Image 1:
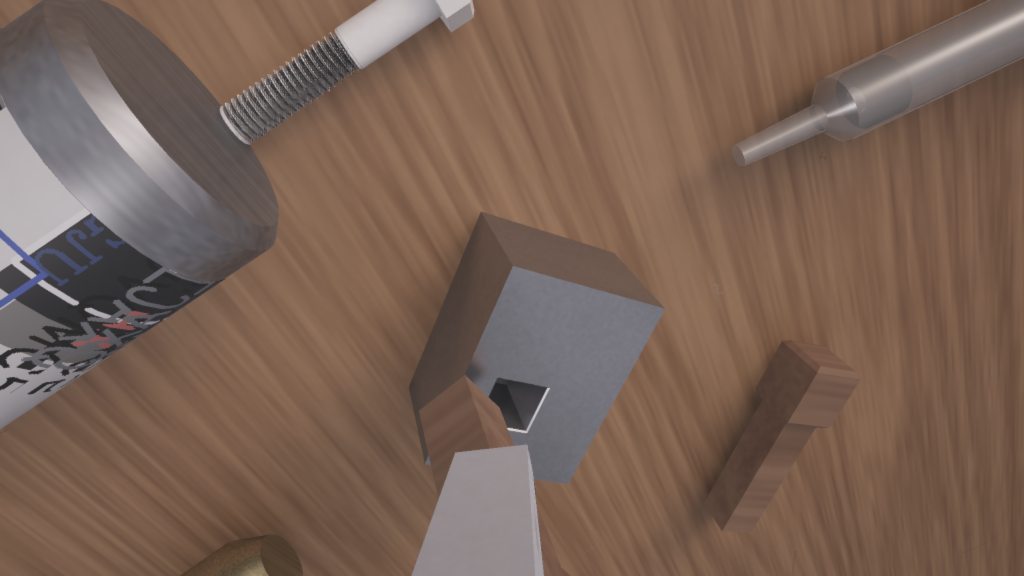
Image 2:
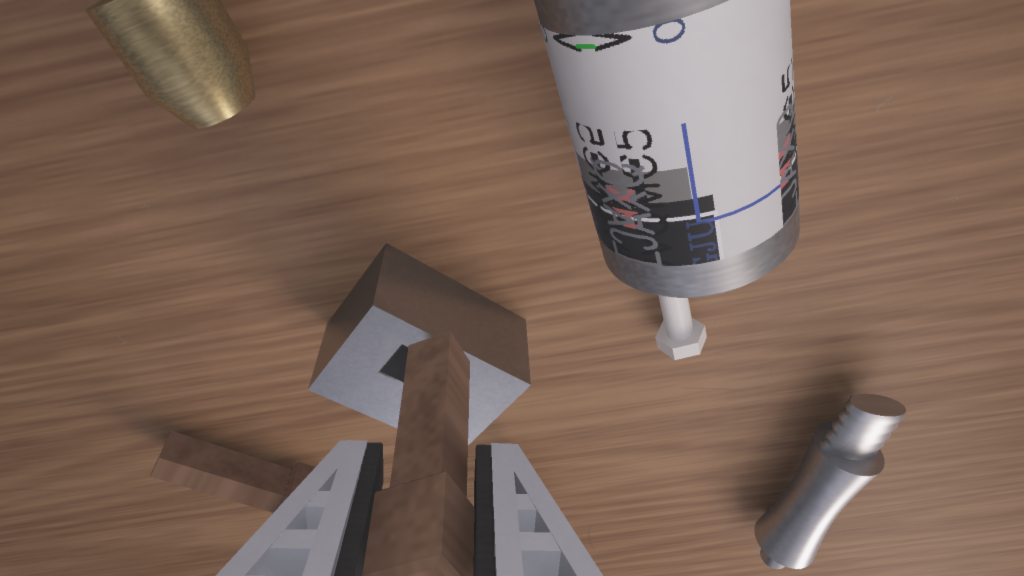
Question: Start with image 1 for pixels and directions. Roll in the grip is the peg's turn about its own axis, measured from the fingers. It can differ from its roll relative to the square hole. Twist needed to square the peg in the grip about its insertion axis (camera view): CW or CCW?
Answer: CW

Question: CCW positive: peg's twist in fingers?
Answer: +27°

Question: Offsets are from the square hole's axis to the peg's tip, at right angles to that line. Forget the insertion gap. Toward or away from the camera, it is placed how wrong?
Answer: Too much toward the camera

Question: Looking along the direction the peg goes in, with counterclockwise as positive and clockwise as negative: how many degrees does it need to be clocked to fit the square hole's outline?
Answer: 31°

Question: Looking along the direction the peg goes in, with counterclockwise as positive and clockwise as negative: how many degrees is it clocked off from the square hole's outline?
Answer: -31°

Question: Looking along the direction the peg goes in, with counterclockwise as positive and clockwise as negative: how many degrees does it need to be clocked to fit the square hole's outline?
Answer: 31°

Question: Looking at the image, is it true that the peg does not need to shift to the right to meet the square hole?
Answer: No

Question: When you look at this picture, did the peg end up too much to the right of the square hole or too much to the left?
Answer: left
